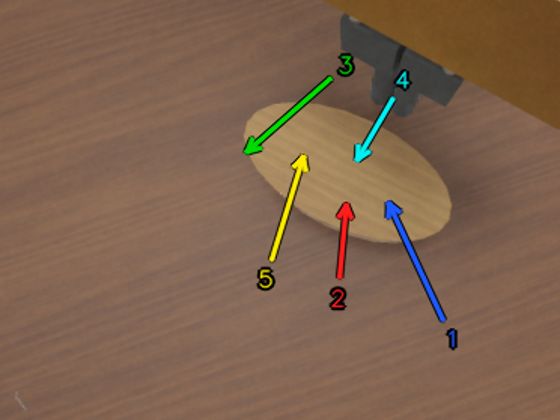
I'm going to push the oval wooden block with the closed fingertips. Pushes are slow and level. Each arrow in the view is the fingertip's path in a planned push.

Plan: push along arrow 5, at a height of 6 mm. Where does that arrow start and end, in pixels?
From [271, 259] to [303, 156]

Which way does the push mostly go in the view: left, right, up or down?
up

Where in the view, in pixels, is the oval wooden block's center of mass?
[346, 176]

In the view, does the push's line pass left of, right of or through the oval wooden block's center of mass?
Left of it

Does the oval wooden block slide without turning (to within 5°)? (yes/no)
no
